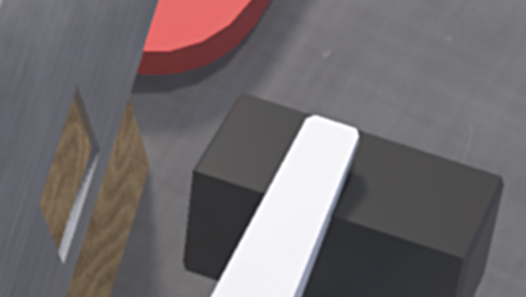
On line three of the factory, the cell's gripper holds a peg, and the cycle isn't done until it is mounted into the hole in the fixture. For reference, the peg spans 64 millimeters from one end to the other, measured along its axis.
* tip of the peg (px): (209, 180)
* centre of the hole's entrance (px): (70, 175)
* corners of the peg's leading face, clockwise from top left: (236, 98), (225, 189), (182, 261), (192, 170)
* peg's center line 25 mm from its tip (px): (313, 213)
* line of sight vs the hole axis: 74 deg
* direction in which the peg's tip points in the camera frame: [-0.95, -0.31, 0.07]
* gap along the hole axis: 31.3 mm
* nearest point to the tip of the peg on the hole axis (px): (203, 201)
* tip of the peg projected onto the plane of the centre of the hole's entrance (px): (77, 155)
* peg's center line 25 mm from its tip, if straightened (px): (316, 200)
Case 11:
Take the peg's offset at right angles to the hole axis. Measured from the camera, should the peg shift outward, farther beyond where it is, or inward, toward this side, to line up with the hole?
Inward
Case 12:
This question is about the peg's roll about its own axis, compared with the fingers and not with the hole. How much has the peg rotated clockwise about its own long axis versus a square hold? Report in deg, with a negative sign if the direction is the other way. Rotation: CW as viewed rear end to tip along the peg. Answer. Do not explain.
+20
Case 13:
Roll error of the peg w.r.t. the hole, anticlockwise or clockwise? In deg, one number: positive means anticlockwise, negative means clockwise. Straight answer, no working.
-24
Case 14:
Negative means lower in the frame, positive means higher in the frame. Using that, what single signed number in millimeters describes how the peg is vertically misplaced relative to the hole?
+5.0 mm
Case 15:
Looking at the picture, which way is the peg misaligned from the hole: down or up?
Up
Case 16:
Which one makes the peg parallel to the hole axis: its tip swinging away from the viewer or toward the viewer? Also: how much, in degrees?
1 deg away
